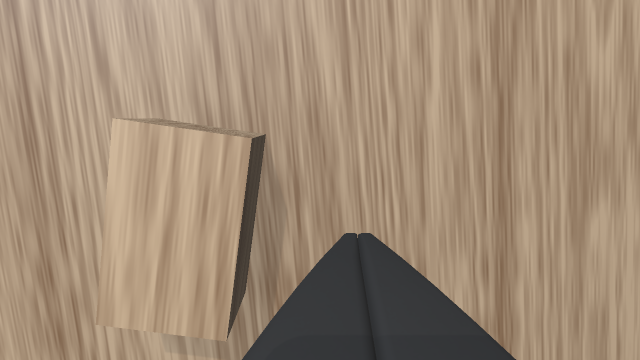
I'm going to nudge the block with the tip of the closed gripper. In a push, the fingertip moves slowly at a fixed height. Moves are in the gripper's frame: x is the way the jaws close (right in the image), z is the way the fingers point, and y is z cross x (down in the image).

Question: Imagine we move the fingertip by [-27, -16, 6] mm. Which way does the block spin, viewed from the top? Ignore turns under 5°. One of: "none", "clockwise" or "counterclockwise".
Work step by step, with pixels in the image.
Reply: The push goes from [356, 244] to [231, 166].
In the image, it goes mostly left.
The center of mass is at [189, 219].
The push's line passes above the center of mass.
Pushing left, above the center of mass, turns it counterclockwise.
Answer: counterclockwise

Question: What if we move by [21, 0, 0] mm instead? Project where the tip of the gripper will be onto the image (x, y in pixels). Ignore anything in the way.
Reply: [453, 244]
